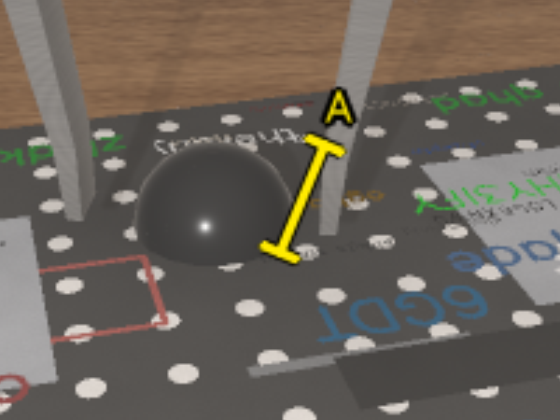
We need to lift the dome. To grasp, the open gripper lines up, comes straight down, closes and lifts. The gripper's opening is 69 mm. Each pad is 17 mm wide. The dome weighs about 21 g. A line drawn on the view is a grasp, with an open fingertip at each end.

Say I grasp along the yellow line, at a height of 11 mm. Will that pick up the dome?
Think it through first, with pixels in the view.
Open fingertips: [280, 252] and [324, 145]
Way in: clear.
The fingers overlap it by 6 mm from their tips.
They only catch its edge, so the first finger pushes it aside.
Answer: No
